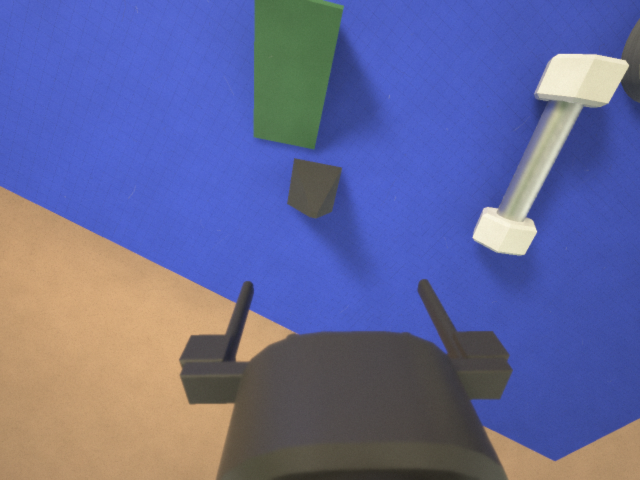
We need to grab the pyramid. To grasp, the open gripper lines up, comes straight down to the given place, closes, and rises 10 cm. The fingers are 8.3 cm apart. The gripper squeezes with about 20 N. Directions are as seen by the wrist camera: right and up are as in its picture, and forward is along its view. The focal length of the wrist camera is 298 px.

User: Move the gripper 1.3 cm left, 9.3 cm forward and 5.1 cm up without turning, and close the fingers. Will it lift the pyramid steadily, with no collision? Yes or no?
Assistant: Yes
